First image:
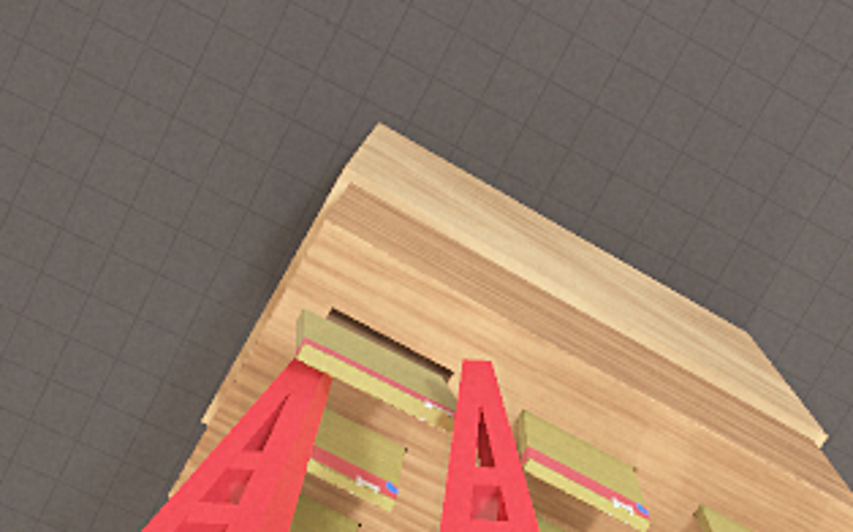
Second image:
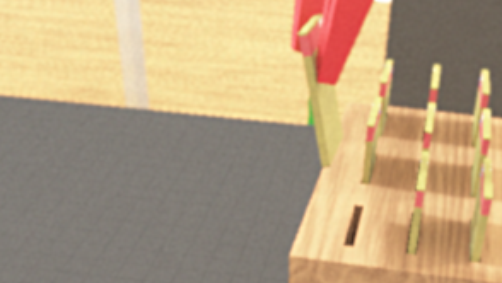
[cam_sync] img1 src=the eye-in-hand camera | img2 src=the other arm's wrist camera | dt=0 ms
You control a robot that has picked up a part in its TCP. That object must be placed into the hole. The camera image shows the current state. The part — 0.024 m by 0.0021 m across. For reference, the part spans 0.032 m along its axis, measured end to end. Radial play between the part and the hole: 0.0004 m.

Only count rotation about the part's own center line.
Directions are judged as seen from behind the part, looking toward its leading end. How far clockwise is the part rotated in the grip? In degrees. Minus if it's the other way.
25
